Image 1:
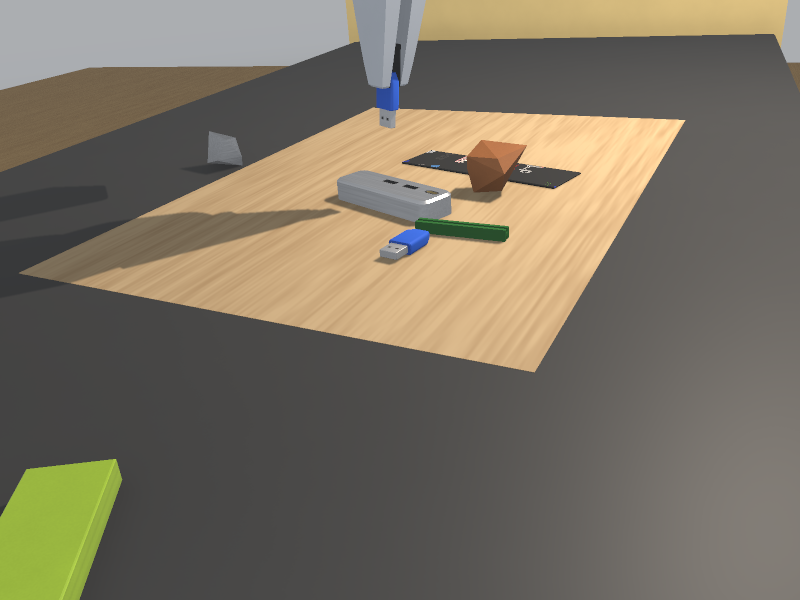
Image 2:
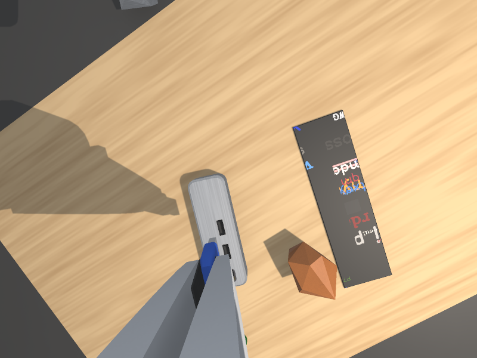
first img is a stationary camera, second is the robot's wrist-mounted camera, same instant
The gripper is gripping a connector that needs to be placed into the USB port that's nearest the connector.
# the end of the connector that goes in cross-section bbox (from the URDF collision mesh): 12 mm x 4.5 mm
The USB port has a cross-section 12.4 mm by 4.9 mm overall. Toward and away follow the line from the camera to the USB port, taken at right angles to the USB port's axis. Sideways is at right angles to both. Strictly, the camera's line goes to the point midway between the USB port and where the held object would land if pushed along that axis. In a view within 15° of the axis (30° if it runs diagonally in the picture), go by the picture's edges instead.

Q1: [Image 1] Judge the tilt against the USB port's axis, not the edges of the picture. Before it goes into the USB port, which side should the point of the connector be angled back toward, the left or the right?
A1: It should be angled back toward the right.

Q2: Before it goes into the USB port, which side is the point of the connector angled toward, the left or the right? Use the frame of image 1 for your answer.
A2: It's angled toward the left.

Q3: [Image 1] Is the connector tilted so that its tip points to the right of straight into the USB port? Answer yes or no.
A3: no
